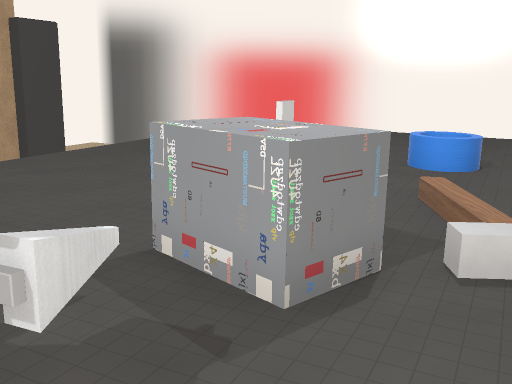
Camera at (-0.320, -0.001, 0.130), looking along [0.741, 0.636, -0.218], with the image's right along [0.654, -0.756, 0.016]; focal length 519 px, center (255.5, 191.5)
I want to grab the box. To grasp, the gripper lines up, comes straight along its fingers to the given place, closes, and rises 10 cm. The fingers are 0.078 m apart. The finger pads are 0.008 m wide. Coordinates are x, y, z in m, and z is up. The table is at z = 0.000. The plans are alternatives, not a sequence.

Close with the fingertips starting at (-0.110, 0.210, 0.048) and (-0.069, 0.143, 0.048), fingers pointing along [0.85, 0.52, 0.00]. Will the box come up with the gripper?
No.

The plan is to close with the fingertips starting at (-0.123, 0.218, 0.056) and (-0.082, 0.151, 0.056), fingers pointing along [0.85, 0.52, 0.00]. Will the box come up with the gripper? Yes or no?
No

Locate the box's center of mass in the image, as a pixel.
(262, 194)
